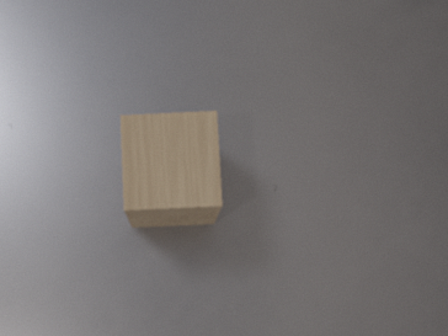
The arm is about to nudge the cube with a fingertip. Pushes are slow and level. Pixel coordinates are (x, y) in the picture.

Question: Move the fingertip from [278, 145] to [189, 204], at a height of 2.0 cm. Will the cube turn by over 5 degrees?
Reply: Yes.
